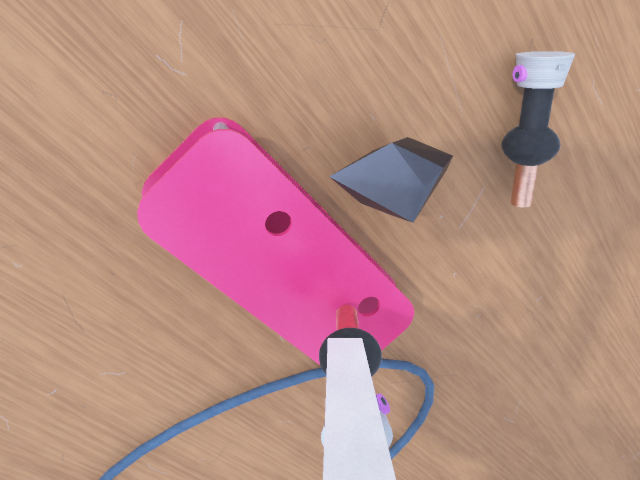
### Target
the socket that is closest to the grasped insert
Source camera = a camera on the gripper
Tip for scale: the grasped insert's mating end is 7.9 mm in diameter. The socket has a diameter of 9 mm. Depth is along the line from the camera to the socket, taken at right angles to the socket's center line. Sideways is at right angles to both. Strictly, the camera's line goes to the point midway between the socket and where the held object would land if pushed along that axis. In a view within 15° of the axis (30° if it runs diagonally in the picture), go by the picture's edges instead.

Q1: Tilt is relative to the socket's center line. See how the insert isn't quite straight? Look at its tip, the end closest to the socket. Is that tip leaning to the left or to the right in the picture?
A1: Right
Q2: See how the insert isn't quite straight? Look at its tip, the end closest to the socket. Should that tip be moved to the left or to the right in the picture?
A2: Left
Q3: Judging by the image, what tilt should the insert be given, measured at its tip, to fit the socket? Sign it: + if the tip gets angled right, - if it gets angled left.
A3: -13.5°
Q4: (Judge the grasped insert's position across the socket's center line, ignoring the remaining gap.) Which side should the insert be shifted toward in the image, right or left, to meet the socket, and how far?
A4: Right, 9 mm
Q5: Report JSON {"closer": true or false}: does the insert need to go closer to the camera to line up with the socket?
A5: {"closer": false}
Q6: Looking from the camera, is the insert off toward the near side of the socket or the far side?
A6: Near side
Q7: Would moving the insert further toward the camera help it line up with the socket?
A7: No
